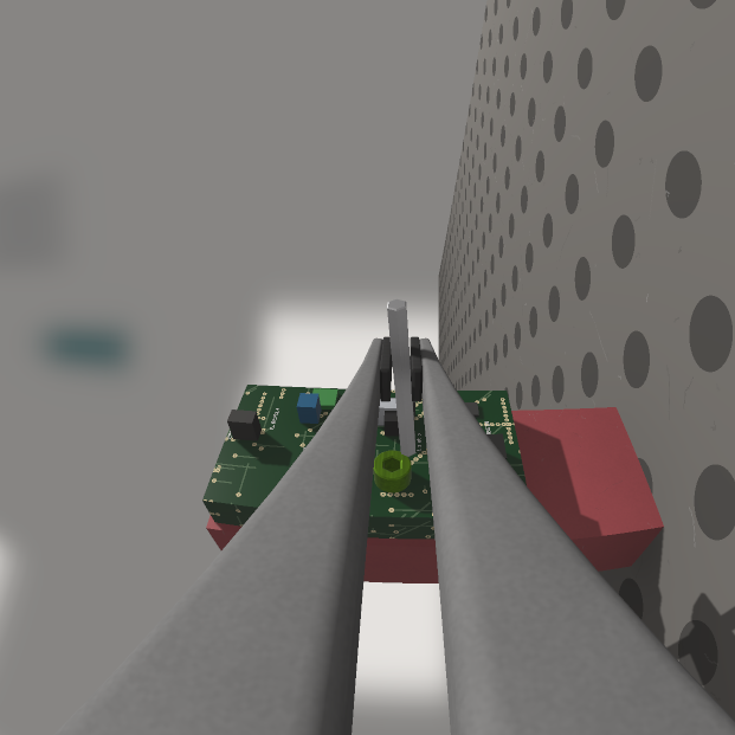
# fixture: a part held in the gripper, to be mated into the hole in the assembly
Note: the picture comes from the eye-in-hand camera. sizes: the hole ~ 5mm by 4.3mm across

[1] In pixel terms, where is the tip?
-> [408, 450]

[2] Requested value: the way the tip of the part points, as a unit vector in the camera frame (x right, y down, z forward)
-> [0.06, 0.83, 0.55]

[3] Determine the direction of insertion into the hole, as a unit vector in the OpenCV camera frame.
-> [0.00, 0.84, 0.55]

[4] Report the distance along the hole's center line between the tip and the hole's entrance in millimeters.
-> 2.1 mm

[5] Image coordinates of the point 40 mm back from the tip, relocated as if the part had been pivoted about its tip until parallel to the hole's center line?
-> [410, 325]

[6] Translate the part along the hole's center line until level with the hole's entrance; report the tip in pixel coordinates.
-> [408, 455]

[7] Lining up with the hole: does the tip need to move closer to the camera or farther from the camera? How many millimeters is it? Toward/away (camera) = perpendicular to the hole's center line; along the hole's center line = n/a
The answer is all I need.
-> Closer, 2.8 mm

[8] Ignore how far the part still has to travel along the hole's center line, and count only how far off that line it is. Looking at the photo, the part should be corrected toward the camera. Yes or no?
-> Yes

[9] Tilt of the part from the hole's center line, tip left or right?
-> Right

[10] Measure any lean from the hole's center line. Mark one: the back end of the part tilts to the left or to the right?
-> left

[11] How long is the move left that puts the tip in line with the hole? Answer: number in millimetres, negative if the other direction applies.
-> +4.2

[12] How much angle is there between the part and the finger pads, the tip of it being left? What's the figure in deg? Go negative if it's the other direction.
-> -3.5

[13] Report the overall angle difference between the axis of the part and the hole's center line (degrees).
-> 3.5°
